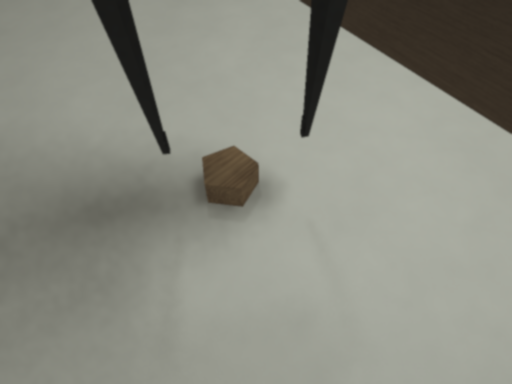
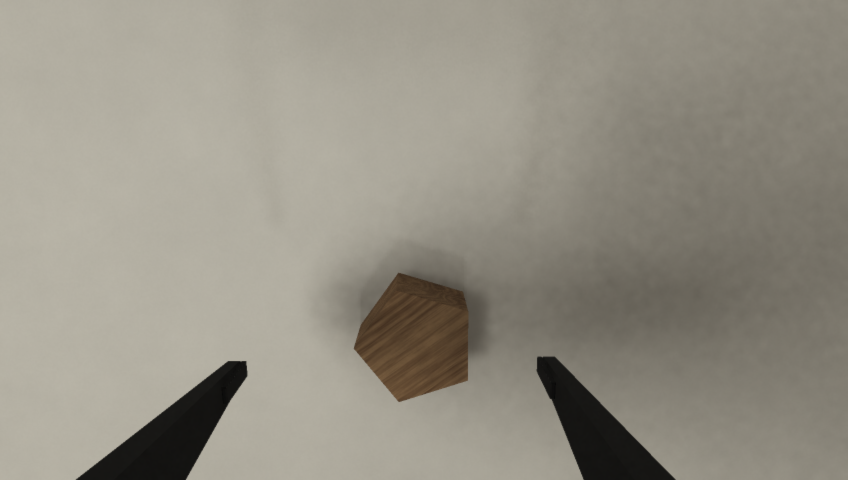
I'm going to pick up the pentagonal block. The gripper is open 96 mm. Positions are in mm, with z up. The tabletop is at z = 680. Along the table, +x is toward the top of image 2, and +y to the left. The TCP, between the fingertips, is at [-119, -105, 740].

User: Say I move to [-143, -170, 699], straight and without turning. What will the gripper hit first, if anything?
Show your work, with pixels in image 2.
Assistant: Path of the gripper's tip: [392, 365] to [553, 373]
Height above the table: 60 mm to 19 mm
After 70 mm, a finger hits the pentagonal block at [419, 369].
Answer: The pentagonal block

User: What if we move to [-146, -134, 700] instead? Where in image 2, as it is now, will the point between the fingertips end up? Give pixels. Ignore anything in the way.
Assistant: [467, 381]

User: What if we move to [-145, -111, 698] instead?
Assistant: [412, 377]

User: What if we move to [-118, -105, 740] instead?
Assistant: [392, 364]

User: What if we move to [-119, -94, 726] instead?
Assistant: [365, 348]

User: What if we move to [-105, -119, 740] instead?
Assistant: [434, 327]
